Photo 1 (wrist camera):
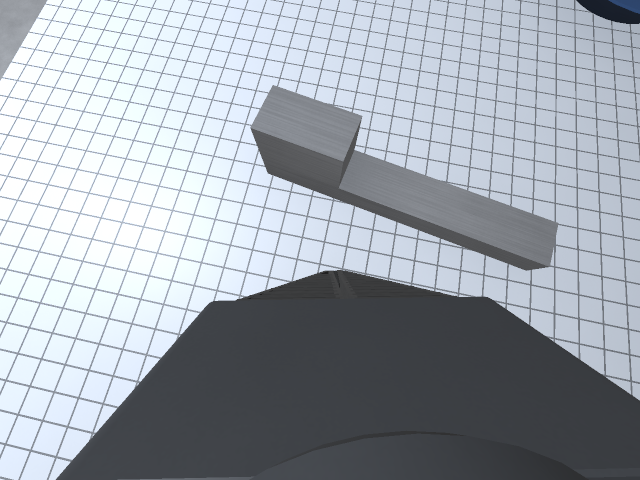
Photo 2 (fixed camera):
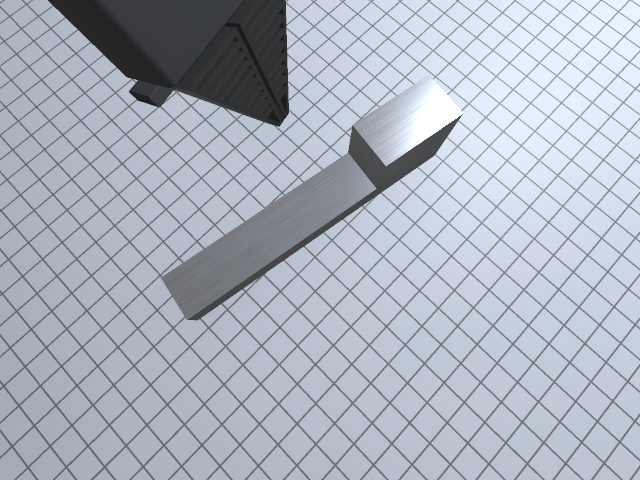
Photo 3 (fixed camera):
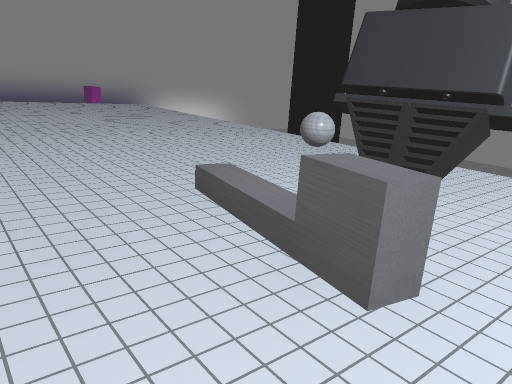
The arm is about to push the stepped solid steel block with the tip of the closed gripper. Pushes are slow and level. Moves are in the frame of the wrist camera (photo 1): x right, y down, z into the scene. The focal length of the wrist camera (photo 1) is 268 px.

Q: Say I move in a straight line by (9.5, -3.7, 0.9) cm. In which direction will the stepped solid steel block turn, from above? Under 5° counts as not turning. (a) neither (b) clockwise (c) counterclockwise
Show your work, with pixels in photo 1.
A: The push goes from (334, 278) to (494, 214).
In photo 1, it goes mostly right.
The center of mass is at (373, 179). Projected to the push's height, it's at (369, 187).
The push's line passes below the center of mass.
Pushing right, below the center of mass, turns it counterclockwise.
Answer: c

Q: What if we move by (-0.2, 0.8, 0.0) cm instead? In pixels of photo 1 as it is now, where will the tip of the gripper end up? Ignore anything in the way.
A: (331, 293)
